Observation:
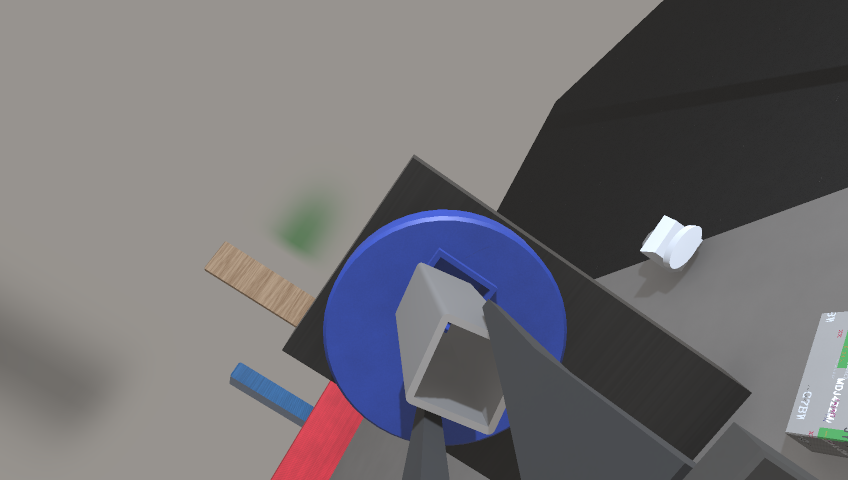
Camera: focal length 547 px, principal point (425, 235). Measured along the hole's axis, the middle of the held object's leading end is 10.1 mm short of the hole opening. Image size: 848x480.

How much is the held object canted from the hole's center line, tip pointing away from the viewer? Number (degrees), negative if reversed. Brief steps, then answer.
If it were straight, the held object would be seen about 19° from end-on
It's seen about 14° from end-on
Its back end leans 19 - 14 = 5° toward the viewer, so its tip points away from the viewer
Answer: 5

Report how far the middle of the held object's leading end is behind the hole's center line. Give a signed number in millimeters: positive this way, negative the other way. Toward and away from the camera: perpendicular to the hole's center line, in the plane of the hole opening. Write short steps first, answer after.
Tip at (434, 300), hole at (448, 297)
Gap along the axis ≈ 10.1 mm
Pushed straight in, it lands at (433, 294)
Its miss has a component of 4.6 px toward the viewer
Scale that way ≈ 1.86 px/mm
Offset = 4.6 / 1.86 = 2.5 mm
Answer: -2.5

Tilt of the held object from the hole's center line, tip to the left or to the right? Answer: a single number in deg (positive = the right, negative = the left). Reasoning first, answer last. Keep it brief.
Tip at (434, 300)
50 mm back along its center line: (446, 327)
If it were straight, that would be at (436, 340)
The difference has a component of 11.0 px to the right
At about 2.47 px/mm, that's 11.0 / 2.47 = 4.5 mm
Its back end leans asin(4.5 / 50) = 5° that way, so its tip points to the left
Answer: -5

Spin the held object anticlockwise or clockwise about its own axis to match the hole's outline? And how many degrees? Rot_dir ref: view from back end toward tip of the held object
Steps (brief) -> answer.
Across its tip, its midline runs from (421, 328) to (446, 273)
Matched to the hole, that would run from (417, 325) to (451, 275)
So it's rolled about 10° anticlockwise
Answer: 10 degrees clockwise

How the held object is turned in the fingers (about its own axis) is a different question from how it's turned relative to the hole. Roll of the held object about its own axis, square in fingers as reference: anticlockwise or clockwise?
Anticlockwise
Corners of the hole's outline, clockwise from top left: (440, 256), (490, 290), (455, 336), (406, 304)
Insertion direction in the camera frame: [0.00, -0.21, 0.98]
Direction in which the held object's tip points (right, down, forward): [-0.08, -0.10, 0.99]
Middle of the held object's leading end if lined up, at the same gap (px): (449, 303)
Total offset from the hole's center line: 7.6 mm
